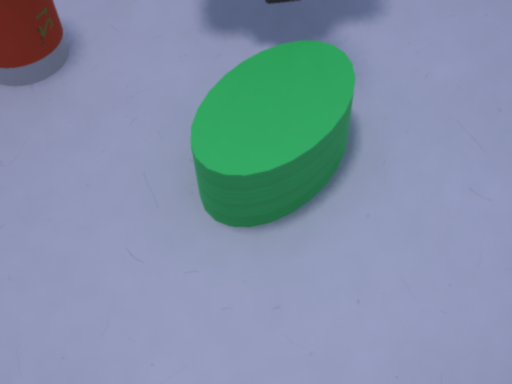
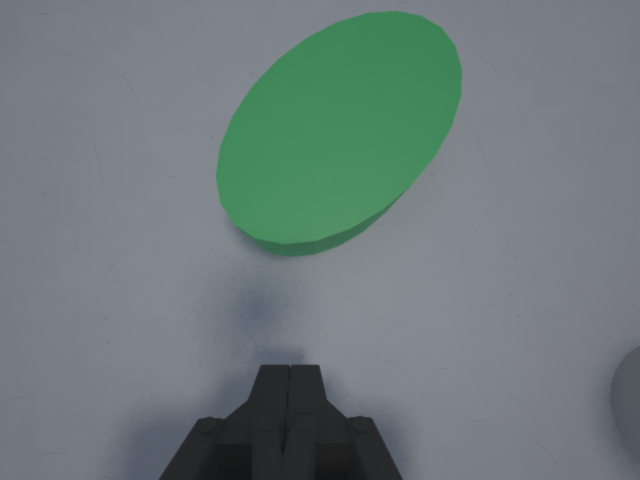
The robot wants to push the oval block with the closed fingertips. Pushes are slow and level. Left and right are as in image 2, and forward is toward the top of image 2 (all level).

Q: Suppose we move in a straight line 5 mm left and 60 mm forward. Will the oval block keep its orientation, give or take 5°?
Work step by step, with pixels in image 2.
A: The push goes from [290, 387] to [280, 216].
In image 2, it goes mostly up.
The center of mass is at [338, 145]. Projected to the push's height, it's at [341, 131].
The push's line passes left of the center of mass.
Pushing up, left of the center of mass, turns it clockwise.
Answer: No.
